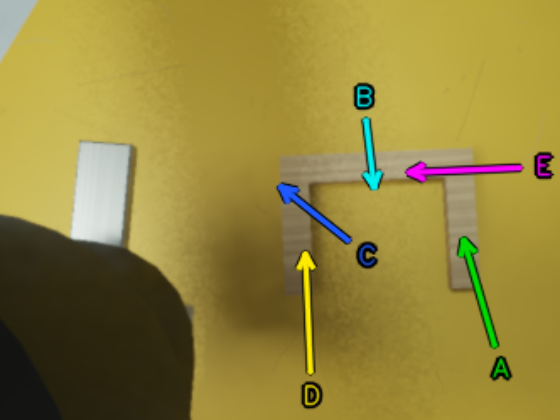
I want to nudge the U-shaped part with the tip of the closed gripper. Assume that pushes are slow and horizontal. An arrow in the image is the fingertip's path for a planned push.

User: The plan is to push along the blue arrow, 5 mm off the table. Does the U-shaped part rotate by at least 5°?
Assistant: Yes
